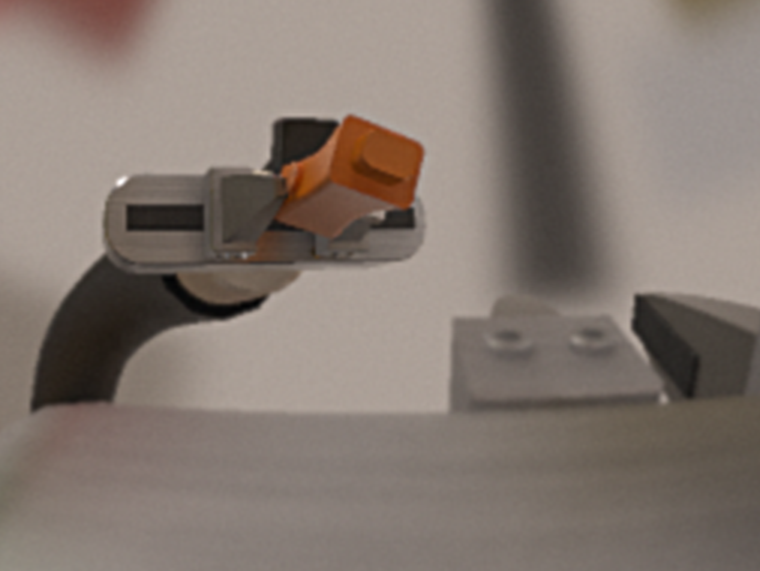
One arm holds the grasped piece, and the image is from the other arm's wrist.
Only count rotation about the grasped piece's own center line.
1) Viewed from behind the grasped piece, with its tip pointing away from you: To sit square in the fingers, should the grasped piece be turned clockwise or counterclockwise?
clockwise
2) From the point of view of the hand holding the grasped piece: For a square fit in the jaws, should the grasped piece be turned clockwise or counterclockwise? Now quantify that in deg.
clockwise, 19°
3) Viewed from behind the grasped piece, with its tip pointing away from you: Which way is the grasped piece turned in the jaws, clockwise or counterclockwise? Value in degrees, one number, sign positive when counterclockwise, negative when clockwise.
19
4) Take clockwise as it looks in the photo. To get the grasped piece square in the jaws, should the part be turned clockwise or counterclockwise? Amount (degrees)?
counterclockwise, 19°
